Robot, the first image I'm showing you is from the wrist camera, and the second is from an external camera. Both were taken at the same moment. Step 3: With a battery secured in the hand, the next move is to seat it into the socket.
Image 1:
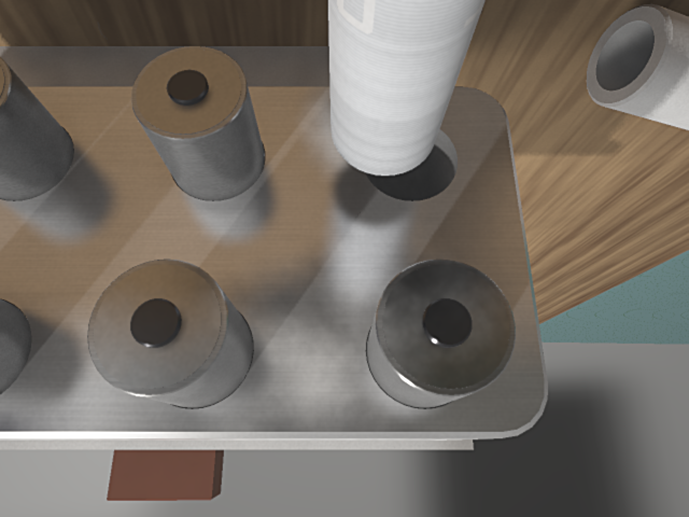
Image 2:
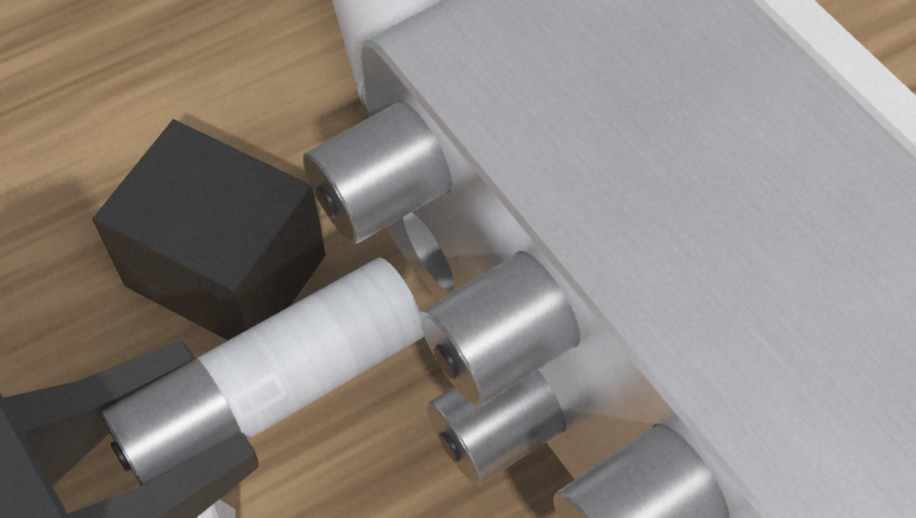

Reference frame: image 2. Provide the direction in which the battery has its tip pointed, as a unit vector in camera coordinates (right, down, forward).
[0.83, -0.47, 0.31]
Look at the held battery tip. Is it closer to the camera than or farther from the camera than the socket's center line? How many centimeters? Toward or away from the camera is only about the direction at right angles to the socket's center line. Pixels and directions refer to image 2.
0.4 cm closer
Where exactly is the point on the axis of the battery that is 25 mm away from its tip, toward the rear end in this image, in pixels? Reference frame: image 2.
(306, 350)
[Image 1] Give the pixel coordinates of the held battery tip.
(383, 129)
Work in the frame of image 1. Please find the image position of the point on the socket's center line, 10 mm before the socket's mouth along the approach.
(416, 131)
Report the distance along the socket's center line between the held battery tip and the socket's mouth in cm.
1.2 cm
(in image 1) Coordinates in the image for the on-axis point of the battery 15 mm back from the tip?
(391, 79)
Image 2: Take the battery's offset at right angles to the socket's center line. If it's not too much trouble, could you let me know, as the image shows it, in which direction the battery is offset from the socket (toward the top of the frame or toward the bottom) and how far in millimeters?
Toward the bottom of the frame, 6 mm
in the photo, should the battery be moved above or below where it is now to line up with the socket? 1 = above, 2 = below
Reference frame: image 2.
1
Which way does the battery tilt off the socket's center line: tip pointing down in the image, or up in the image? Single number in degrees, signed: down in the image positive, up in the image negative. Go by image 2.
1
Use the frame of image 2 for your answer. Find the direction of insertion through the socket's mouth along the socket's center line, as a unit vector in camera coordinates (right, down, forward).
[0.83, -0.49, 0.27]
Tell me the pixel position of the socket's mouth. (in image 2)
(428, 251)
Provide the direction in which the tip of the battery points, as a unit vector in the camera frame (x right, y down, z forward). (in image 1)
[0.00, 0.31, 0.95]
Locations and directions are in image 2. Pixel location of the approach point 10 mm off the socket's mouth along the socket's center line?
(392, 272)
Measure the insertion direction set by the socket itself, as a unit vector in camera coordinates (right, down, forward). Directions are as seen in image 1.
[0.00, 0.35, 0.94]
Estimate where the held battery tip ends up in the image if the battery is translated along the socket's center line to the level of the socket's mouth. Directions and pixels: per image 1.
(378, 162)
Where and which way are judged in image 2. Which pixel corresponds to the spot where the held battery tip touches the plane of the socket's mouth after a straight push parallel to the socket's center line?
(445, 270)
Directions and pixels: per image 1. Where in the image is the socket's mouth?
(409, 158)
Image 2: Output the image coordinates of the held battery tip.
(401, 297)
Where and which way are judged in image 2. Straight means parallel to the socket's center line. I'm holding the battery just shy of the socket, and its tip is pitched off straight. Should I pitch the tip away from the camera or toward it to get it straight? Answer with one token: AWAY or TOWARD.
TOWARD
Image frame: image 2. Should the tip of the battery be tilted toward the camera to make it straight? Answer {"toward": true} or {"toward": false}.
{"toward": true}
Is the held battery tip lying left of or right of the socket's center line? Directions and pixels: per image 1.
Left
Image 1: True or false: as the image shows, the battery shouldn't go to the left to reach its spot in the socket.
True
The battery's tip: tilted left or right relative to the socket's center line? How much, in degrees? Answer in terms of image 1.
1° left
